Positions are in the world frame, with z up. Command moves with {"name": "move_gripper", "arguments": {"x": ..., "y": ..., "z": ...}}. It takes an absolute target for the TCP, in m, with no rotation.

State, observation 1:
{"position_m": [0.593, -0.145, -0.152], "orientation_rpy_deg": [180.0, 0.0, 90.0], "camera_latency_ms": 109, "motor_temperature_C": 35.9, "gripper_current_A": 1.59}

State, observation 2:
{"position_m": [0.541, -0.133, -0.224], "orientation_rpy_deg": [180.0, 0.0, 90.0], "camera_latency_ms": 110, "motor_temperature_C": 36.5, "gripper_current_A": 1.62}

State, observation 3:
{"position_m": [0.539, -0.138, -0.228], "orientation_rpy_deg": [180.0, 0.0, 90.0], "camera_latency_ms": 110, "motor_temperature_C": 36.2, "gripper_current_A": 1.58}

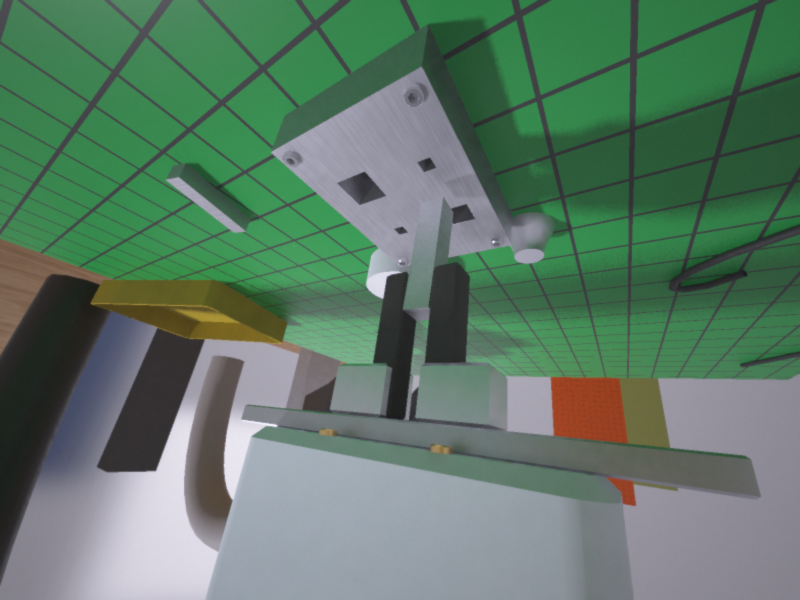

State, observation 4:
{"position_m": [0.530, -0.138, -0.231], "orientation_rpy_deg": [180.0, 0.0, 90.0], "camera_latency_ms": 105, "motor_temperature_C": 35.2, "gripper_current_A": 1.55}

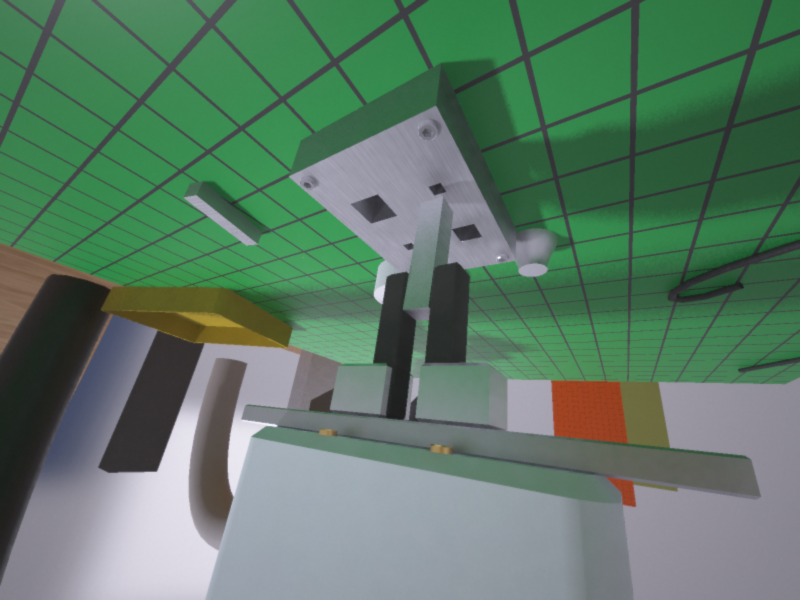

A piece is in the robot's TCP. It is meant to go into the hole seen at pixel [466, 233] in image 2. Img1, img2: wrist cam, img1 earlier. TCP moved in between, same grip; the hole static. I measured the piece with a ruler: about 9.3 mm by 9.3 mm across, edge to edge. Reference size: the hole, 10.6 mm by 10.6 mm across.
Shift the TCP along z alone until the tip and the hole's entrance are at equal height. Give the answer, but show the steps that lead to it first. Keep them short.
Now at [0.530, -0.138, -0.231]
Move by [0.000, 0.000, -0.007]
x: 0.530 + 0.000 = 0.530
y: -0.138 + 0.000 = -0.138
z: -0.231 - 0.007 = -0.238
Answer: {"name": "move_gripper", "arguments": {"x": 0.530, "y": -0.138, "z": -0.238}}
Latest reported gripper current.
1.55 A
